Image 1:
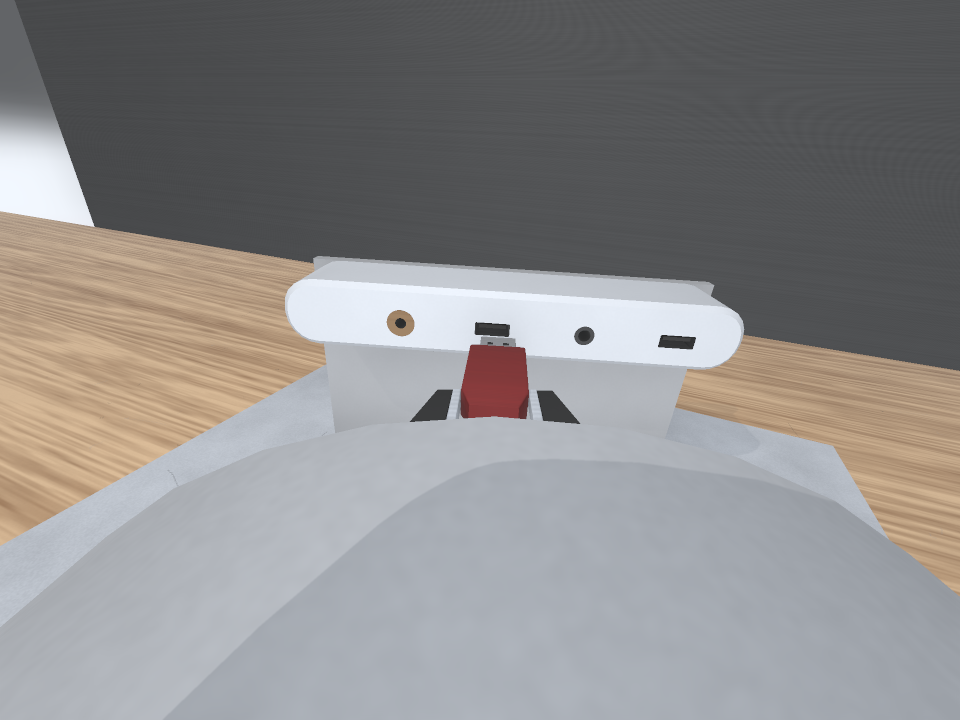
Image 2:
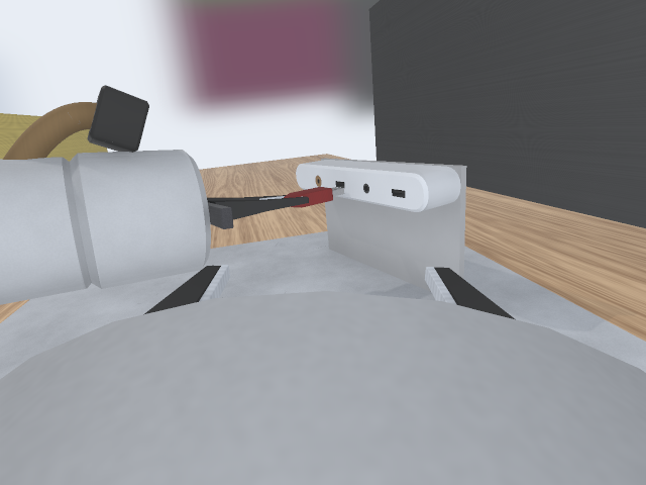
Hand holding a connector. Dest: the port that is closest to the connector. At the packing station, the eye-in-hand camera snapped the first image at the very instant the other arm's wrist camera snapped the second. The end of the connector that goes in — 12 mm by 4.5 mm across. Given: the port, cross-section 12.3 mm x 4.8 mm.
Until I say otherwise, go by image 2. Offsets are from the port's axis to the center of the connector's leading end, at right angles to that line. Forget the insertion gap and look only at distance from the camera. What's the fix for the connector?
Move it away from the camera.
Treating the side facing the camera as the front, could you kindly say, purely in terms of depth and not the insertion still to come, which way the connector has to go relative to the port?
Toward the back
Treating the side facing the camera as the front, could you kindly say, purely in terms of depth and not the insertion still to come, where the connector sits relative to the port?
In front of it
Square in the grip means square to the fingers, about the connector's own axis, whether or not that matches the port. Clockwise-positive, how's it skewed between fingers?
+3°
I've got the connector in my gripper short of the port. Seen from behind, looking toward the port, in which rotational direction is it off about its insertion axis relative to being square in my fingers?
Clockwise
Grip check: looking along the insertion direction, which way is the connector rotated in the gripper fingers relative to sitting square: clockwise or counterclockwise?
Clockwise
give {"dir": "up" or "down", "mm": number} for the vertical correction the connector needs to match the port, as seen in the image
{"dir": "up", "mm": 4.4}
